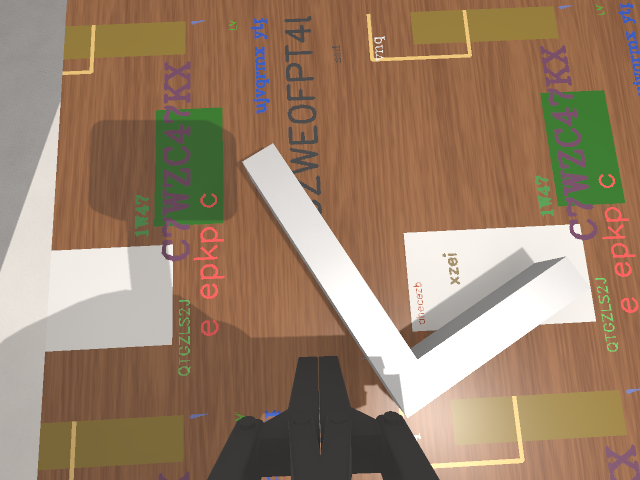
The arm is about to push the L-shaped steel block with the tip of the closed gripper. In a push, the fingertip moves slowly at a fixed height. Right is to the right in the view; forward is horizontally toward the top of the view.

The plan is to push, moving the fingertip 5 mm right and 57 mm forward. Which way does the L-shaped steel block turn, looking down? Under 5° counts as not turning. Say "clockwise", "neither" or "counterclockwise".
clockwise

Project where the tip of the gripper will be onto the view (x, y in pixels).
(331, 230)

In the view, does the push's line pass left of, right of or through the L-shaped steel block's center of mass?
Left of it
